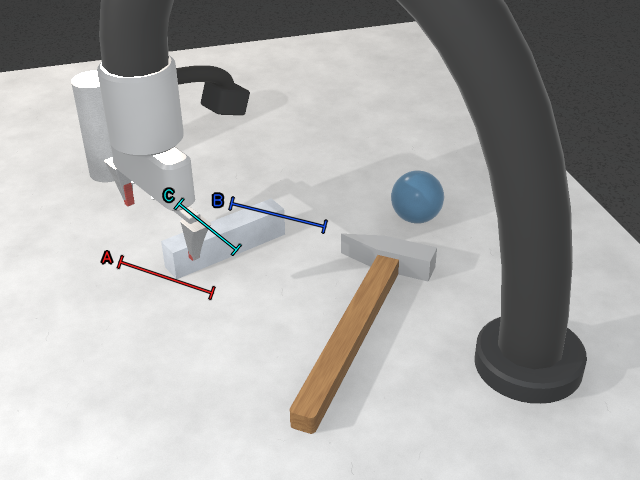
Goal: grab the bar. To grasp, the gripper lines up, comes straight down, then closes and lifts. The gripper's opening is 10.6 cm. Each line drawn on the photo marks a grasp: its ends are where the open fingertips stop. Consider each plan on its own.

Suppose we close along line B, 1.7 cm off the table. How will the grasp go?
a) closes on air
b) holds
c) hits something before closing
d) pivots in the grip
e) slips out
e

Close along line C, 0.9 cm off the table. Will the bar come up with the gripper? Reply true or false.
true
